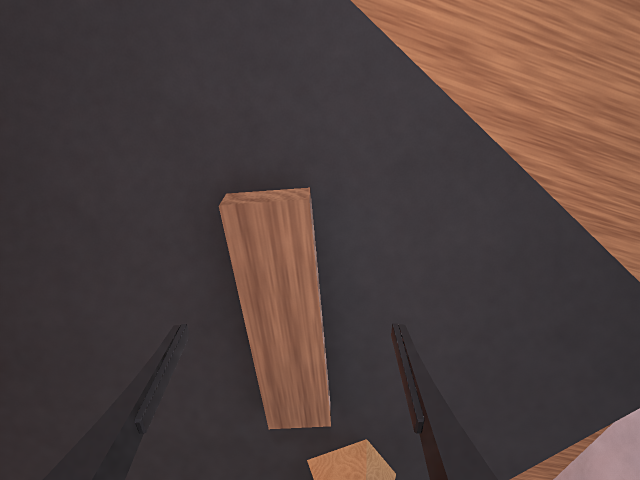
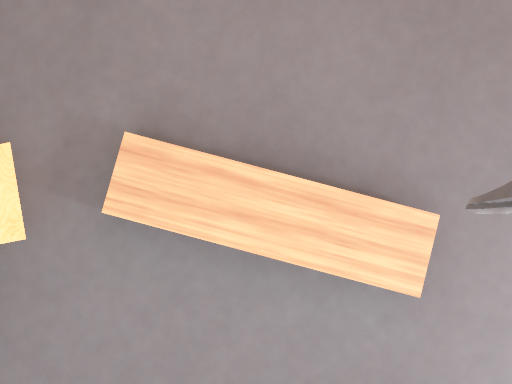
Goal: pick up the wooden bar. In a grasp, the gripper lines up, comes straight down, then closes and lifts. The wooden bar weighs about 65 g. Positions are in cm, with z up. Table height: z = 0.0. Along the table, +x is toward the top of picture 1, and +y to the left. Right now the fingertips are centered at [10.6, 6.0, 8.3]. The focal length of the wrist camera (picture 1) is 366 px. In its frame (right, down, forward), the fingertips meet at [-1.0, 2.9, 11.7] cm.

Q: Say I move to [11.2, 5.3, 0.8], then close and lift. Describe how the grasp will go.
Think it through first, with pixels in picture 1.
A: Open fingertips: [247, 216] and [379, 215]
Their height above the table: 0.8 cm
Way in: a finger hits the wooden bar at [242, 227].
Answer: A finger hits the wooden bar on the way in.

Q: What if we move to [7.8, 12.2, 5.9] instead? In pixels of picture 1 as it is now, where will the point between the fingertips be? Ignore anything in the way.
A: [147, 341]

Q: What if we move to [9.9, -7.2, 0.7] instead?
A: [557, 237]
